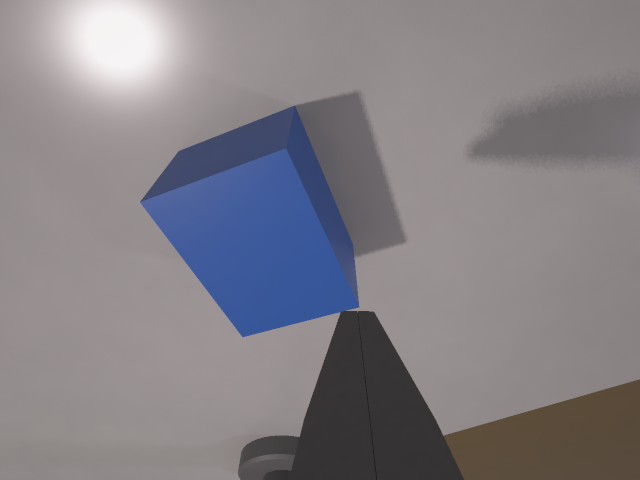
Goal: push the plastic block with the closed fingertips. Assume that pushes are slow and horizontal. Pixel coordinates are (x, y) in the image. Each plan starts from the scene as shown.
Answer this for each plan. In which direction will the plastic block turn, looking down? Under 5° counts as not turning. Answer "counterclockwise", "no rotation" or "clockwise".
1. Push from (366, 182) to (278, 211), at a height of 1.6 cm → no rotation
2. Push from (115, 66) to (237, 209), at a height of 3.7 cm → no rotation
